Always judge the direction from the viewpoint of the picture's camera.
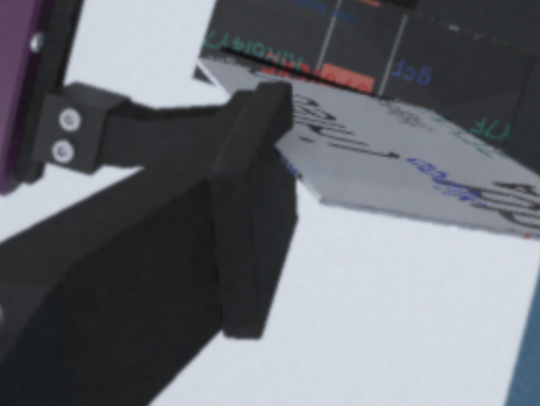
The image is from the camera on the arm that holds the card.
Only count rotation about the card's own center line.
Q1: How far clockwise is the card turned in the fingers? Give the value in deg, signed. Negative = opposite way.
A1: 17
